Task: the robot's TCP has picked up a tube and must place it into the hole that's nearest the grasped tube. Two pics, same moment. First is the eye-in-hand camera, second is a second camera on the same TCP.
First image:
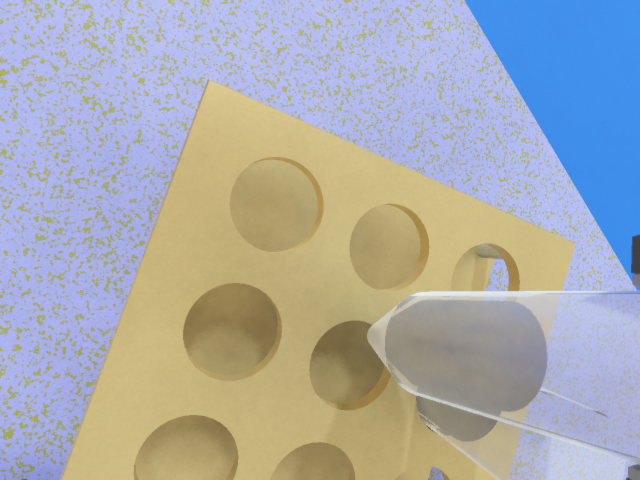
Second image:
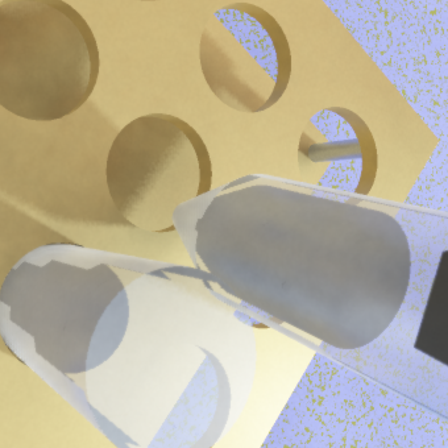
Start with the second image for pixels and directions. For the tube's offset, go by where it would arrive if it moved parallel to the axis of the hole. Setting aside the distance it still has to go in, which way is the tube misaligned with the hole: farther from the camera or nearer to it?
Farther

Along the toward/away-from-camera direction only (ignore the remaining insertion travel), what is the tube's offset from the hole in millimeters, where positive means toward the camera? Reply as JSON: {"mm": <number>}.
{"mm": -4.0}

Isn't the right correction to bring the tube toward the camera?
Yes

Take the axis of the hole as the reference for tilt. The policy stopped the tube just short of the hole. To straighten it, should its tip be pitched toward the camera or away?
Its tip should be pitched away from the camera.

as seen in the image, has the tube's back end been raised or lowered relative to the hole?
it's been lowered.

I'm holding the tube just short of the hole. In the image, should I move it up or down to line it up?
up

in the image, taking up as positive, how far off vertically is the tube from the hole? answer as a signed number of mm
-7.8 mm
